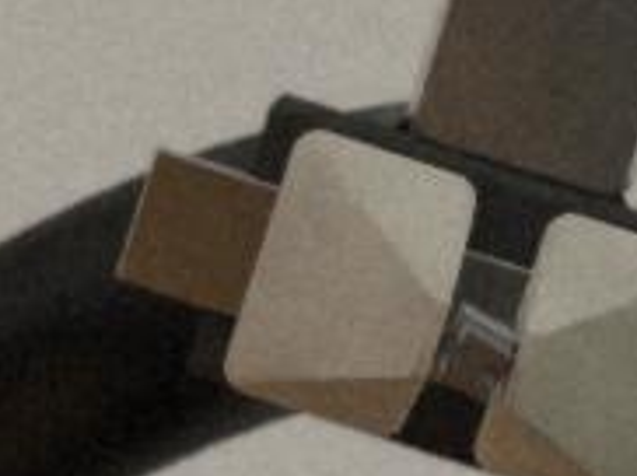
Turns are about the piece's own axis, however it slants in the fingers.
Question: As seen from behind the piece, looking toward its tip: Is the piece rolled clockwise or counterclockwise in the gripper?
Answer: counterclockwise
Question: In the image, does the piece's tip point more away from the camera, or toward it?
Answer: toward
